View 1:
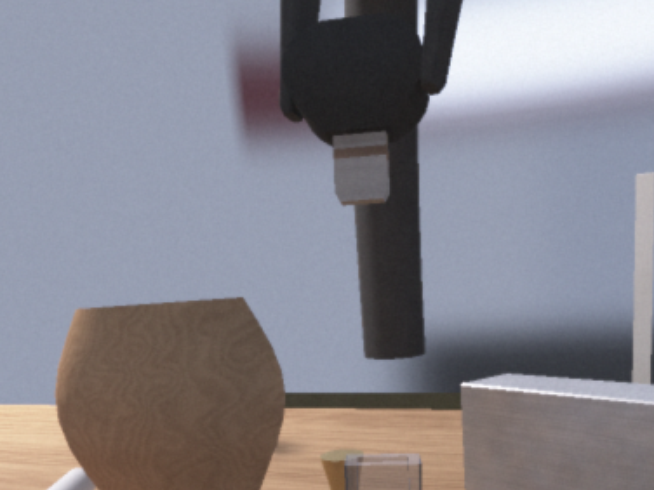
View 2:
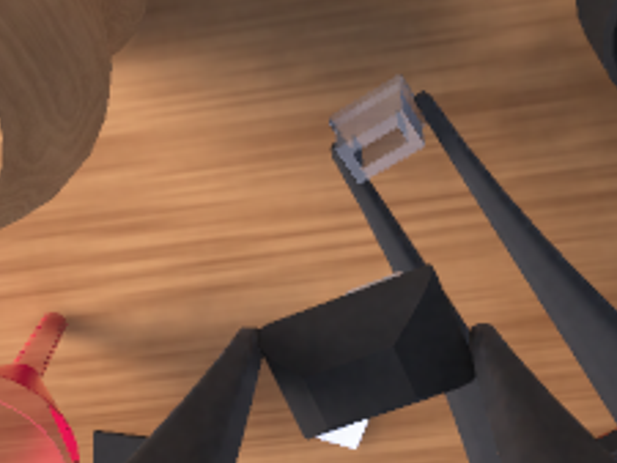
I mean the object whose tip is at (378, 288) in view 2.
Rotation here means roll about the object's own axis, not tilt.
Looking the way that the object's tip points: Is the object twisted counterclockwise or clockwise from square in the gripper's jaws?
counterclockwise

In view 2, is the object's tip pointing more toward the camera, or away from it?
away

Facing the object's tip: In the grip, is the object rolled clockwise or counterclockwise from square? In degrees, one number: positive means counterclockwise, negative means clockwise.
-23
